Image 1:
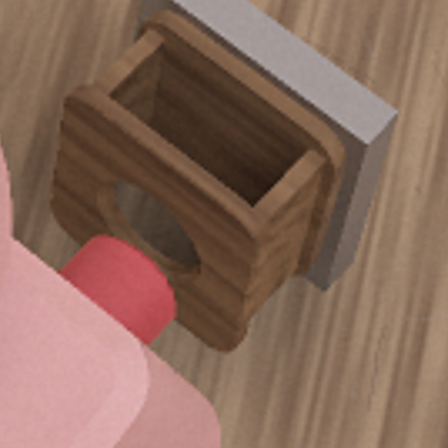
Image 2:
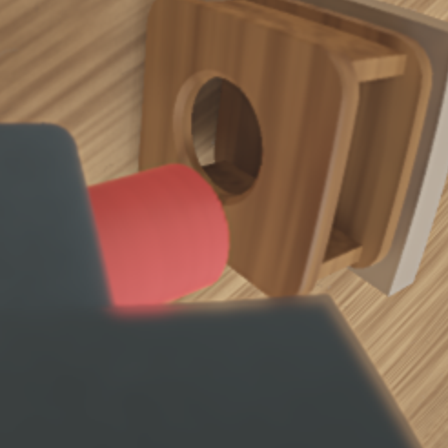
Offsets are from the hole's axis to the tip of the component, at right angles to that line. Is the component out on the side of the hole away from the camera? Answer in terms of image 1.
No
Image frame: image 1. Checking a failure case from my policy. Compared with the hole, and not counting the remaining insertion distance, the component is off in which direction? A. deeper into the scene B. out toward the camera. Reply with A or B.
B
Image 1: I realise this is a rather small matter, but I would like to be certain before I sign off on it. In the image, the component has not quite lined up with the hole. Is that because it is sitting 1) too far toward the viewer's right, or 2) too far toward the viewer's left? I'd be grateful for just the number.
1
